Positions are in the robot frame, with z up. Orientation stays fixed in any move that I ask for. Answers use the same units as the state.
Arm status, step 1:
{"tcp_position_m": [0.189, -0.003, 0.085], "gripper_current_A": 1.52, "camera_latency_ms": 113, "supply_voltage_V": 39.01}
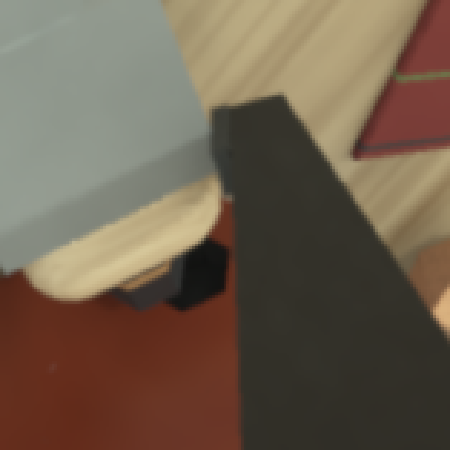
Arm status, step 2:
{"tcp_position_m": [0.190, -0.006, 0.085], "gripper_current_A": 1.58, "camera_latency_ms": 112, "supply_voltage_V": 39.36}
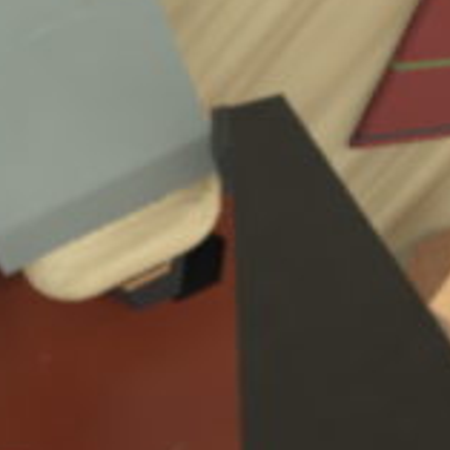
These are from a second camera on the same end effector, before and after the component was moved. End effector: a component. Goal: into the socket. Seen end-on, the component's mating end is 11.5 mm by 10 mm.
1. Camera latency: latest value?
112 ms
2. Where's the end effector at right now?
[0.190, -0.006, 0.085]
